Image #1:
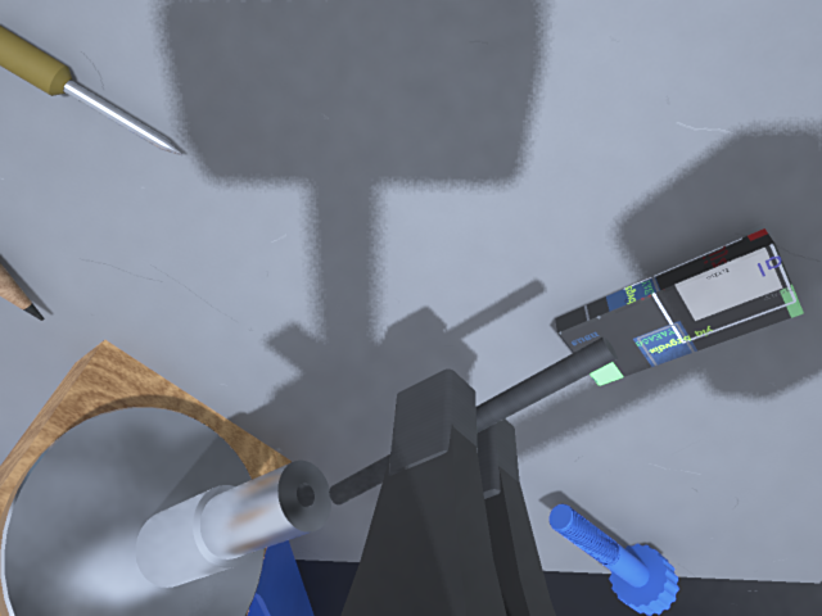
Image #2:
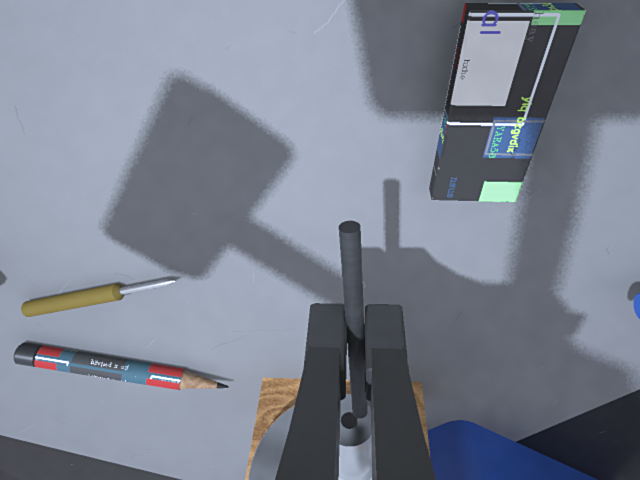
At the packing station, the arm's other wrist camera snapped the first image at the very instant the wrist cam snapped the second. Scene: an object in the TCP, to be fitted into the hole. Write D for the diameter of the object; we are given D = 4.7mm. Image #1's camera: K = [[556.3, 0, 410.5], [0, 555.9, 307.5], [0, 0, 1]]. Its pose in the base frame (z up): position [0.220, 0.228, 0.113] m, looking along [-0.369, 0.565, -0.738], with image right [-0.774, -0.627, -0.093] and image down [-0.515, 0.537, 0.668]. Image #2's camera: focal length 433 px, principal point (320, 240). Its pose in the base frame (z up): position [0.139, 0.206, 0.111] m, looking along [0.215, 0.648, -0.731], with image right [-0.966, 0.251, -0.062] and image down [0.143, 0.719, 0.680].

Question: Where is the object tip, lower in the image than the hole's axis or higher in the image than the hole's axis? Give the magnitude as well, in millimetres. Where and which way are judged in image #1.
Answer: 2.4 mm lower
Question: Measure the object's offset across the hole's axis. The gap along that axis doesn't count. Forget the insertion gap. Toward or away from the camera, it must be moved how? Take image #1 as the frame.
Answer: Toward the camera
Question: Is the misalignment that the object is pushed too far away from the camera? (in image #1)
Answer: Yes
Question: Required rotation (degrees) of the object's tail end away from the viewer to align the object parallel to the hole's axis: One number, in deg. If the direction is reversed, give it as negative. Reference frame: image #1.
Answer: -2
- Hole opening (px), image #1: (305, 495)
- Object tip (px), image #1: (336, 495)
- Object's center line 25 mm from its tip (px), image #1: (418, 450)
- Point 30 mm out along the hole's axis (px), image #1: (404, 457)
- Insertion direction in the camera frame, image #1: [-0.77, 0.42, 0.48]
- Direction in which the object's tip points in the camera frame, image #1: [-0.75, 0.51, 0.42]
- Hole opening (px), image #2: (349, 420)
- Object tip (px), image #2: (359, 411)
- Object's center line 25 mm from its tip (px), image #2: (357, 360)
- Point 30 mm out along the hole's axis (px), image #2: (348, 370)
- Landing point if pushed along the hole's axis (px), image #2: (359, 421)
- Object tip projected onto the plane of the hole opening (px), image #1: (315, 502)
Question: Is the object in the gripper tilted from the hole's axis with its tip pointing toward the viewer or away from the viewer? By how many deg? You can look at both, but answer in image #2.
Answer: 6° toward
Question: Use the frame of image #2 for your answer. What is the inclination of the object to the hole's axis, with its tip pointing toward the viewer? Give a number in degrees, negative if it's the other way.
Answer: 6
